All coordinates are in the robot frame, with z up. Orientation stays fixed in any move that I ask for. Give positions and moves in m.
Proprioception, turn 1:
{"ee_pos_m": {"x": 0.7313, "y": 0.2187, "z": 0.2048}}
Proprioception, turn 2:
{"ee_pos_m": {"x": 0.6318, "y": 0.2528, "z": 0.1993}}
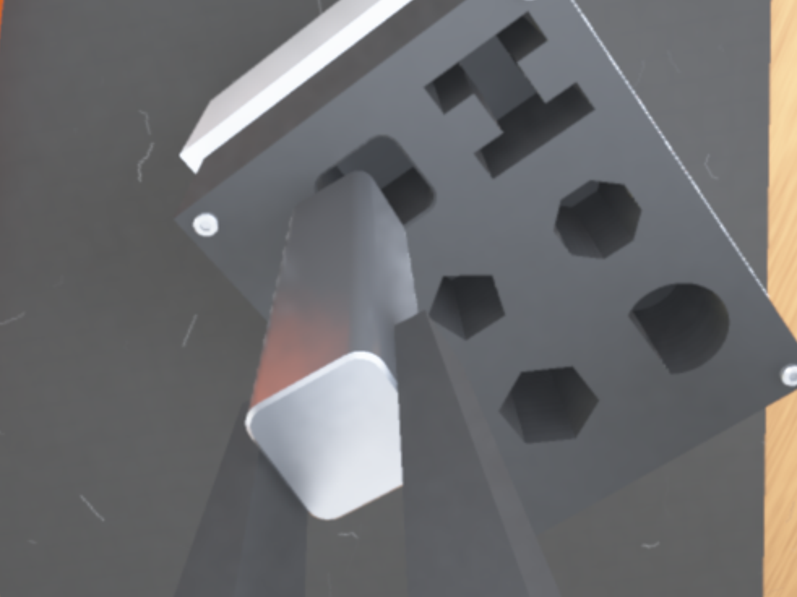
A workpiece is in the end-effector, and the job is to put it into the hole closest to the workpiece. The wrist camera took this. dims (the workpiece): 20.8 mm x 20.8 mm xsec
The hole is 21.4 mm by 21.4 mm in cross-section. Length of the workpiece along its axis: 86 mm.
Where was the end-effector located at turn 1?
{"x": 0.7313, "y": 0.2187, "z": 0.2048}
